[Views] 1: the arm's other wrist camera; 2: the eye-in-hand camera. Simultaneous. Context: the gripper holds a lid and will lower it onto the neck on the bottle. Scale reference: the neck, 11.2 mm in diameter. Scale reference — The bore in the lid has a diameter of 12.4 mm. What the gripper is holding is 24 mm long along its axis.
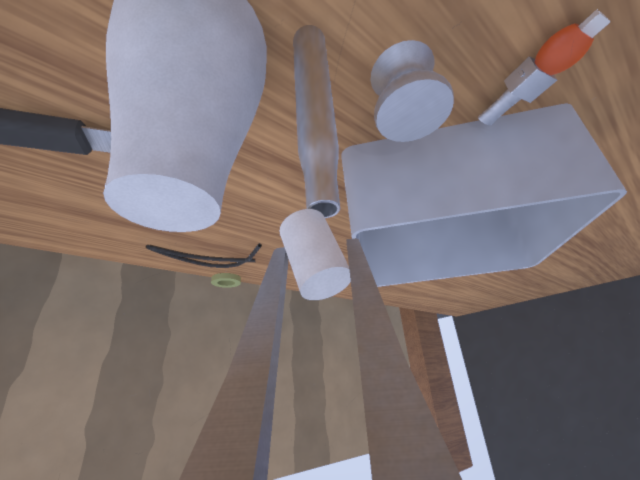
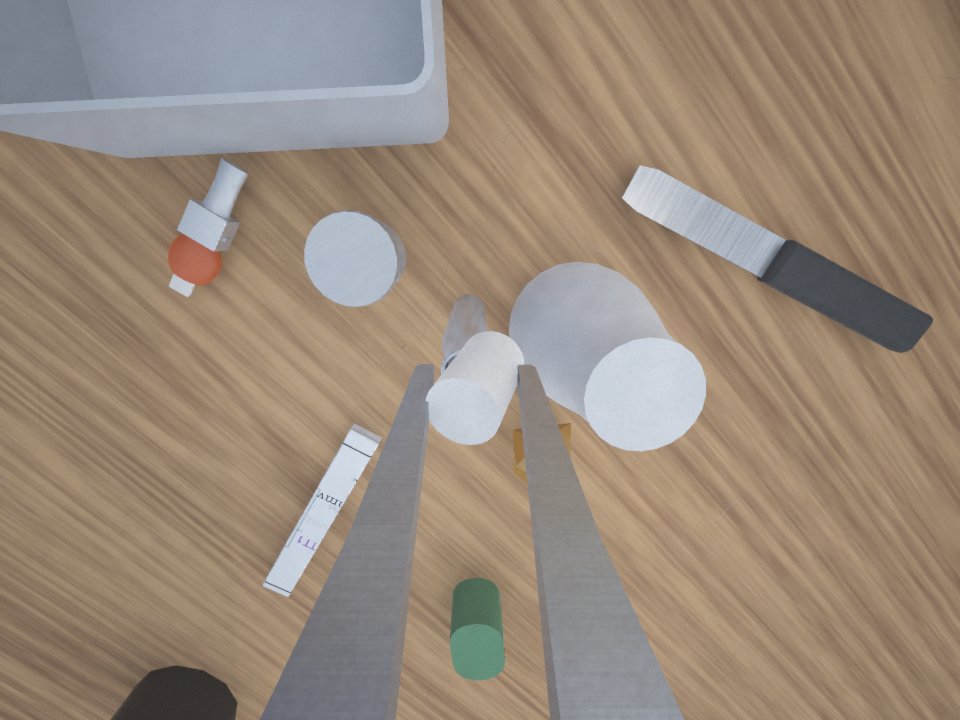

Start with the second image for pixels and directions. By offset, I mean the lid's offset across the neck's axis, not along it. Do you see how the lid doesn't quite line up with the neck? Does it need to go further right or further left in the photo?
It needs to go further left.

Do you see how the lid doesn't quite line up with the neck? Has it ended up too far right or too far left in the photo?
It's ended up too far right.

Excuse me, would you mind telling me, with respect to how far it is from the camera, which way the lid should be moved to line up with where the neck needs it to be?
Farther from the camera

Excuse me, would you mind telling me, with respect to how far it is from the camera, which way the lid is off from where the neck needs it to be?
Too near the camera

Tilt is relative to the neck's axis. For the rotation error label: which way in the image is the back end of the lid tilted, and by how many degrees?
Left, 17°

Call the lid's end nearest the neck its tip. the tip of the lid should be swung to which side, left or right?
left

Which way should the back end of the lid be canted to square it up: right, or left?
It should be canted right.

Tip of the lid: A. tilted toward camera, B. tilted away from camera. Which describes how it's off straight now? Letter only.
A
